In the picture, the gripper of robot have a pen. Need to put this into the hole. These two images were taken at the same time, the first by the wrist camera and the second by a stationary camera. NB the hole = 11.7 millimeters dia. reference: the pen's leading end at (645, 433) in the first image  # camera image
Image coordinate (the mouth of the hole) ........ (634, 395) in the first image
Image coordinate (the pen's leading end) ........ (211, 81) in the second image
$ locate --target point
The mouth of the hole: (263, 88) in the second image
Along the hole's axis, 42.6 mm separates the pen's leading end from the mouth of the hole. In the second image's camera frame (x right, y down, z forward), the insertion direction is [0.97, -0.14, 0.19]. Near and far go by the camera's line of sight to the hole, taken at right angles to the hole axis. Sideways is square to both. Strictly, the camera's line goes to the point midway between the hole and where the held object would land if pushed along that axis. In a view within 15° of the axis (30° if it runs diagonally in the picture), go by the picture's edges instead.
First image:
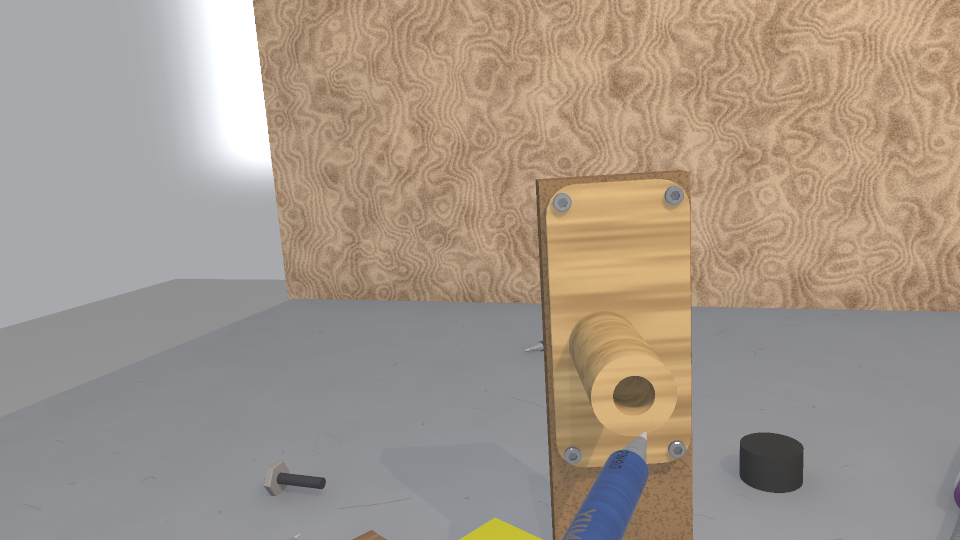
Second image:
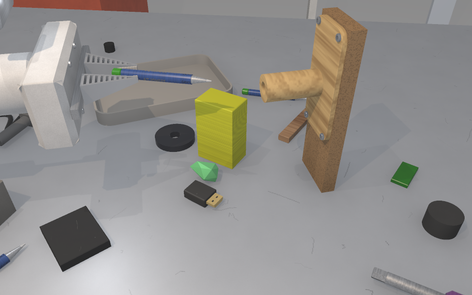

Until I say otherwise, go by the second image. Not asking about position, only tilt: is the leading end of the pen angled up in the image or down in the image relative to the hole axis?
down

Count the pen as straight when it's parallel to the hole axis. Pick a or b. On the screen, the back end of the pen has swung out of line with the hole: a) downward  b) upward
b

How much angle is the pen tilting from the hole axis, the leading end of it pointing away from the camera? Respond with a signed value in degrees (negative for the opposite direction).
-23

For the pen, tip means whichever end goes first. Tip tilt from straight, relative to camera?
23° toward the camera.

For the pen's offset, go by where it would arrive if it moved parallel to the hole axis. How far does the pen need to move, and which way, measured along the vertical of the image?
10.6 mm toward the bottom

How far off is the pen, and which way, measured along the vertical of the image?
10.6 mm toward the top

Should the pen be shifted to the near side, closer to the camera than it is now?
Yes

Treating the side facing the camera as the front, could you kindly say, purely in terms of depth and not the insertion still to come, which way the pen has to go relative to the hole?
Toward the front
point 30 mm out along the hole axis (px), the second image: (228, 92)
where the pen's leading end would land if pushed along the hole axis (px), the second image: (261, 75)
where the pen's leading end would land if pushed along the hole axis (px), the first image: (608, 368)
